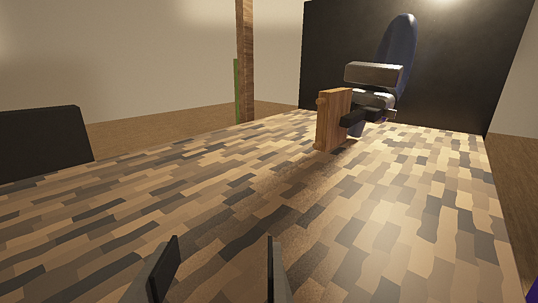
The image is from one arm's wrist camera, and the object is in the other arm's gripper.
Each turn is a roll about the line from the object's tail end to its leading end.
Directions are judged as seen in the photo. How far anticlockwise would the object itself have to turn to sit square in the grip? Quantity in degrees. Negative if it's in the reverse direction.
-5
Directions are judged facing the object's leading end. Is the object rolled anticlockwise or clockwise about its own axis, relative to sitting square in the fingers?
Anticlockwise
